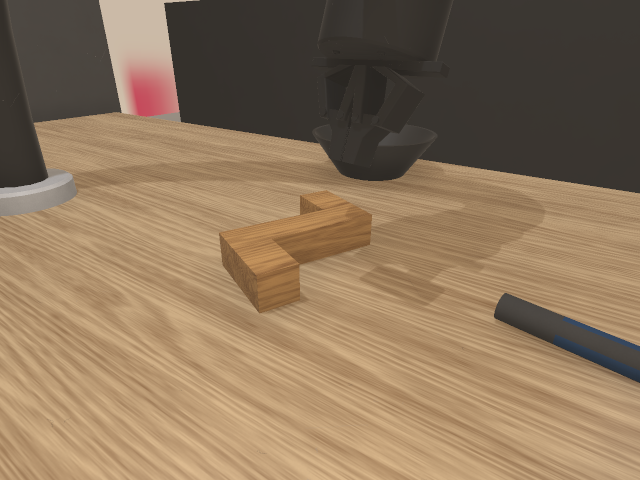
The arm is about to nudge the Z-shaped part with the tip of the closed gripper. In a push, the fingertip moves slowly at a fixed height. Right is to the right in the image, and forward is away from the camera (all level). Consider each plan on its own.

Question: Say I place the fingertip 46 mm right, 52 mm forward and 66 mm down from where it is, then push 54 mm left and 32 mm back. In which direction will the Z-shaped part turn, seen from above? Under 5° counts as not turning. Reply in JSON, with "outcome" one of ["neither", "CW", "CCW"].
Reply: {"outcome": "neither"}

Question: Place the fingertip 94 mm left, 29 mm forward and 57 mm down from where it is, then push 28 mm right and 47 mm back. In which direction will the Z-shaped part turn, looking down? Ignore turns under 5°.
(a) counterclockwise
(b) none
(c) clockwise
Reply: a

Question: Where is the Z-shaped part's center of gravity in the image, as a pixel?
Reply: (299, 239)

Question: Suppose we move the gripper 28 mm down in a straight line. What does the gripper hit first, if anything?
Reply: Nothing

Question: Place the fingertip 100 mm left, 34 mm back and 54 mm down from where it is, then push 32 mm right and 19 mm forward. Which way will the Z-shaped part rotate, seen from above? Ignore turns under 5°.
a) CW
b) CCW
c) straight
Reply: c

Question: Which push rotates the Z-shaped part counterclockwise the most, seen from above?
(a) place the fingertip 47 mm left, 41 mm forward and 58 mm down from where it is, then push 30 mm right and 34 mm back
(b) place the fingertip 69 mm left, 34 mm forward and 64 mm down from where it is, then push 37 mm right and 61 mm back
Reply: (b)
